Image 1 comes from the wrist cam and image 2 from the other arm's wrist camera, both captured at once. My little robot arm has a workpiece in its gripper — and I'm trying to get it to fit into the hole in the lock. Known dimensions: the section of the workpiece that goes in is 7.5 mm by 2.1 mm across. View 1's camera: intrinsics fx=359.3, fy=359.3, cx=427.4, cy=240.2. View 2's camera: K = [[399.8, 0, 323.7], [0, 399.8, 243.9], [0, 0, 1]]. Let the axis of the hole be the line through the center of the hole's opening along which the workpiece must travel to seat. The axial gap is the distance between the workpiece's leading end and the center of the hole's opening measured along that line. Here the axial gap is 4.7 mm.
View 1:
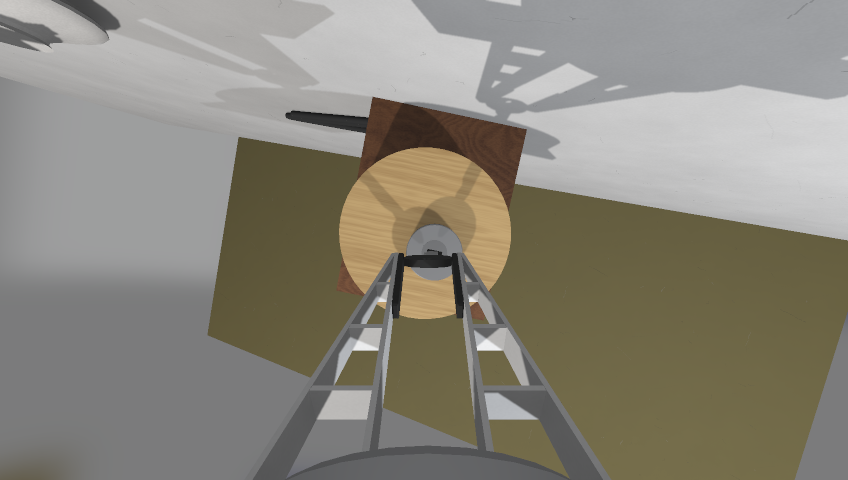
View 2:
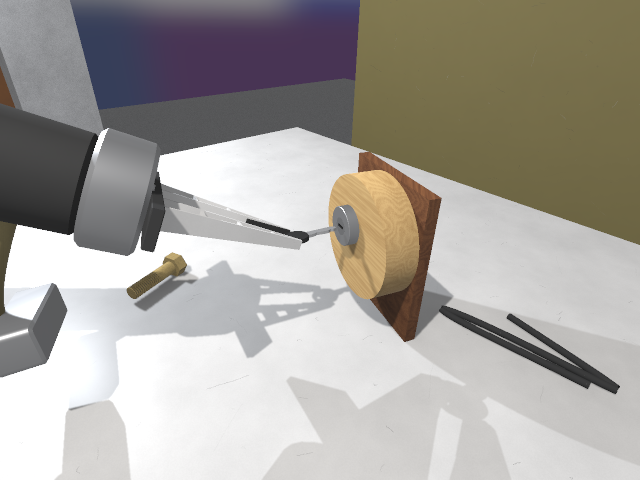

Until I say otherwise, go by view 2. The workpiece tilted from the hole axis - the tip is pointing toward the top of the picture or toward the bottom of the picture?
up
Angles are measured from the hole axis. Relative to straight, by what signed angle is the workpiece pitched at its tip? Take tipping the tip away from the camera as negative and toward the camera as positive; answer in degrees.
-2.1°
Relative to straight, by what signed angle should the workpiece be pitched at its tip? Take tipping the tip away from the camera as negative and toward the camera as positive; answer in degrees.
+2.1°
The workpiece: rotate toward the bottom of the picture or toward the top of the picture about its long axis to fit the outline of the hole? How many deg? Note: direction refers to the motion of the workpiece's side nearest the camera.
down, 11.7°
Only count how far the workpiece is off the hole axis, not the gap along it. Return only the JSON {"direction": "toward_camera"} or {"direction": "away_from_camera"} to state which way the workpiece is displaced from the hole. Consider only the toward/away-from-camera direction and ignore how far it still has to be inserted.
{"direction": "toward_camera"}
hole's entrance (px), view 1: [434, 252]
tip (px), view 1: [430, 253]
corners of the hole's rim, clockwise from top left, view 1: [427, 248], [442, 251], [441, 256], [426, 253]
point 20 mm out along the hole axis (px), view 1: [435, 257]
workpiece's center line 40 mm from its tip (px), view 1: [427, 262]
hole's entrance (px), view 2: [340, 226]
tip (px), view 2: [335, 228]
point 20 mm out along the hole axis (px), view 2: [315, 230]
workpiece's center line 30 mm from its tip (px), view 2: [298, 237]
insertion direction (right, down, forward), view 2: [0.92, -0.18, 0.34]
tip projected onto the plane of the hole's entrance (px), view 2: [341, 227]
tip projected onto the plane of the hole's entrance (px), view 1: [430, 252]
